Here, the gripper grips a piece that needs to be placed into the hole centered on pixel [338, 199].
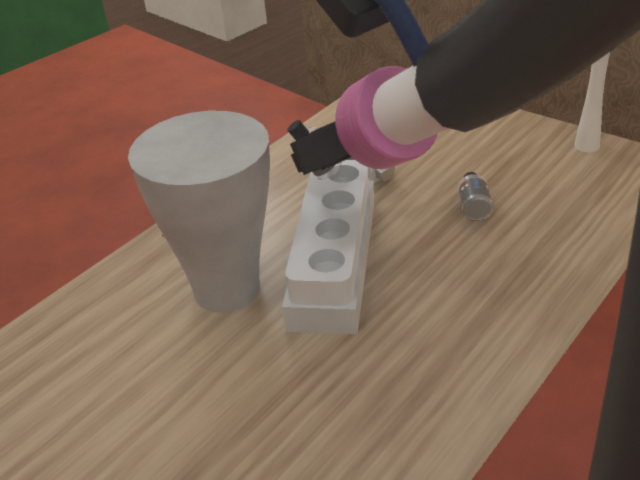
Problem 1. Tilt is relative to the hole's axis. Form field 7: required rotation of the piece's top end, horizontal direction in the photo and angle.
Right, 32.1°

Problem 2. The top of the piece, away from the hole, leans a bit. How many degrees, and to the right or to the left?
32.1° to the left

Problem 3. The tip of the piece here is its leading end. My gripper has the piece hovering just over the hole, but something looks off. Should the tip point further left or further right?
Further left.

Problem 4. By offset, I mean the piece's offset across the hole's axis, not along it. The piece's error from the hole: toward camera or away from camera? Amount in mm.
Away from camera, 20.8 mm.

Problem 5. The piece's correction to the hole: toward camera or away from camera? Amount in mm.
Toward camera, 20.8 mm.

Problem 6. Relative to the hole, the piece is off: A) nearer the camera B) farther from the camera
B

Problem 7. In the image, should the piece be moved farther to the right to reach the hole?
Yes

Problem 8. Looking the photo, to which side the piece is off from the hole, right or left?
Left

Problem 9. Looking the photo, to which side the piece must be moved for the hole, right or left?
Right

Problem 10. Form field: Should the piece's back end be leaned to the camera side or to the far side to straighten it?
The back end should be leaned 3.9° to the camera side.
